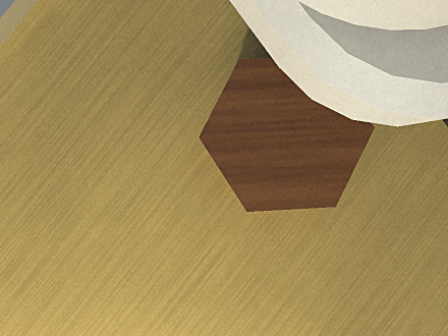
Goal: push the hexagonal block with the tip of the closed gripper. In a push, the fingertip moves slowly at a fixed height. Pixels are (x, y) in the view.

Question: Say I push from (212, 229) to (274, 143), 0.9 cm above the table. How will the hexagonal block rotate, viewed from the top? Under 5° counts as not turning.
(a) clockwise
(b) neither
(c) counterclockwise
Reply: b
